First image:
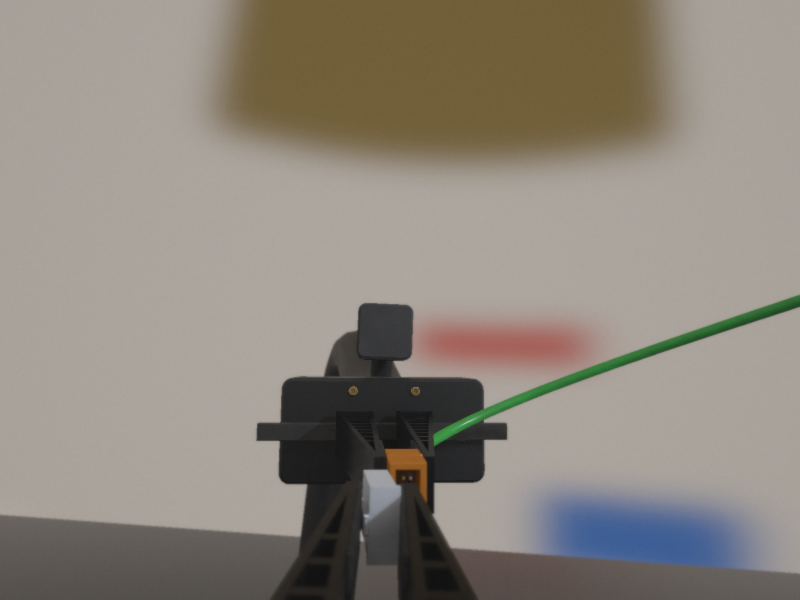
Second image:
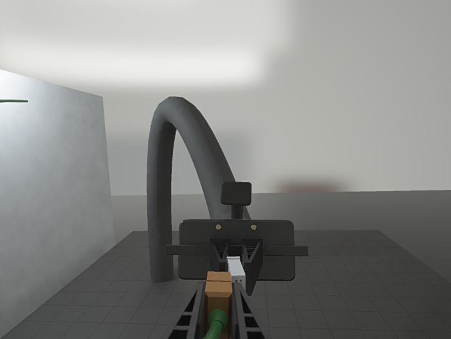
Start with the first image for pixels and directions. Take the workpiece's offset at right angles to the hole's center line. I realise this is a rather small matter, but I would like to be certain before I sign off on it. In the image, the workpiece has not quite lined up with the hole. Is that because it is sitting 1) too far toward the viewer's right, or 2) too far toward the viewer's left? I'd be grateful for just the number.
2
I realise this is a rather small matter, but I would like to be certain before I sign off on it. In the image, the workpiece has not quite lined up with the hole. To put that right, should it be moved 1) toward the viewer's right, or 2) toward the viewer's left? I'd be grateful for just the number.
1
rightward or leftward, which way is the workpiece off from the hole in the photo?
leftward
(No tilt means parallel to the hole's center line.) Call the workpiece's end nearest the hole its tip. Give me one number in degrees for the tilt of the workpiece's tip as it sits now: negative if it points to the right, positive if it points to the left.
+3°
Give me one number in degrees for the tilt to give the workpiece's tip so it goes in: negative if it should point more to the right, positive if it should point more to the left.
-3°
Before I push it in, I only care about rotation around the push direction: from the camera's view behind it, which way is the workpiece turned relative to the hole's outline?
Clockwise
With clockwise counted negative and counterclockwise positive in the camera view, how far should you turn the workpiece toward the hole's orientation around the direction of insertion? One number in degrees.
+2°
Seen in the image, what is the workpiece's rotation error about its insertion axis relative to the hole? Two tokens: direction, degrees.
clockwise 2
